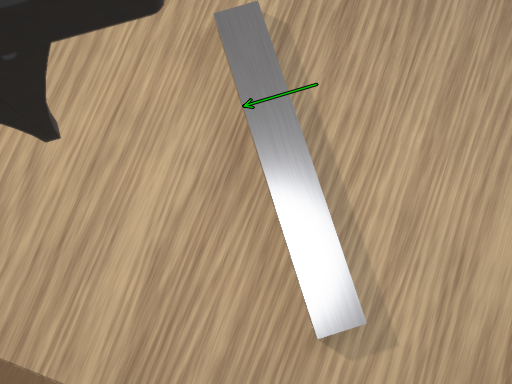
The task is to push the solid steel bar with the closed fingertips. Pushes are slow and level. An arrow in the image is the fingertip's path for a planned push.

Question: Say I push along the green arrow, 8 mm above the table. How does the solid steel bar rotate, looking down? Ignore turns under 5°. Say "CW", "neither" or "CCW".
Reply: CCW

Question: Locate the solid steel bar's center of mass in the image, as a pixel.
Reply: [285, 162]
